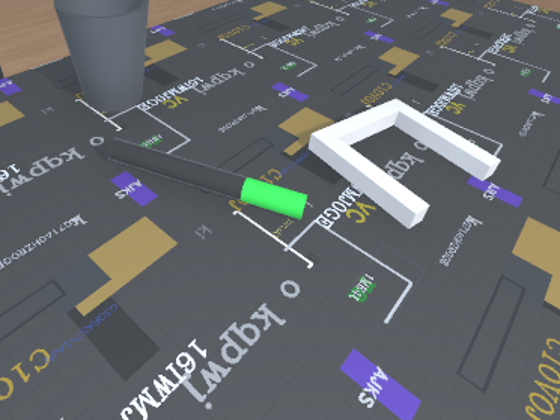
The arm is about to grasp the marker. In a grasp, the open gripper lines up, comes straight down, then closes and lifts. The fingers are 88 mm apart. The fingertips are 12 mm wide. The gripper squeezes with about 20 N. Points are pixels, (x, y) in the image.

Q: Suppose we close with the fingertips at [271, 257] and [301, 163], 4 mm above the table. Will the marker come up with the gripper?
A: Yes
